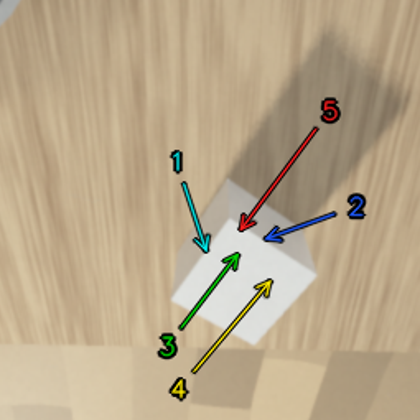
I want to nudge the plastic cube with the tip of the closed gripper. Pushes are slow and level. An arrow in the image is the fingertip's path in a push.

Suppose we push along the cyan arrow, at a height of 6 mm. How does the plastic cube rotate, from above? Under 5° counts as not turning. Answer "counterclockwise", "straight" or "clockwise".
counterclockwise

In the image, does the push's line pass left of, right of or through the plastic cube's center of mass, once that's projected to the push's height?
Left of it

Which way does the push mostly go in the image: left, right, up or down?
down

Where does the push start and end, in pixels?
From [183, 183] to [205, 250]
